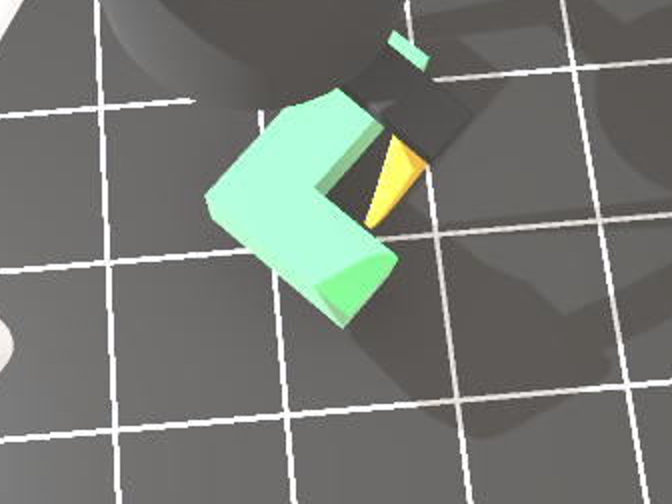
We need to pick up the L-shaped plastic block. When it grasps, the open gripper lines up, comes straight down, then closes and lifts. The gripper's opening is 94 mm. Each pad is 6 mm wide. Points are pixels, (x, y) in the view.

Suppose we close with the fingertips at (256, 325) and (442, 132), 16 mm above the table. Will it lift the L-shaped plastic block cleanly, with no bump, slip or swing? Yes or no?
Yes
